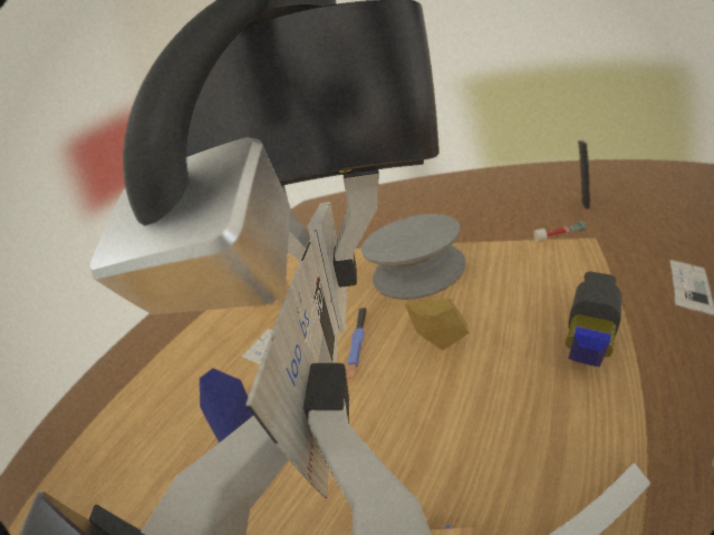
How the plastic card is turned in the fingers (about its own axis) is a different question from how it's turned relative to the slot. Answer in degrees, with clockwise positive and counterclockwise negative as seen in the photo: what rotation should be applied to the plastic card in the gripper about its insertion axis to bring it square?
+6°
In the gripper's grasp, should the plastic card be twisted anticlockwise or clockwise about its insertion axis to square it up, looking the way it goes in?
Clockwise
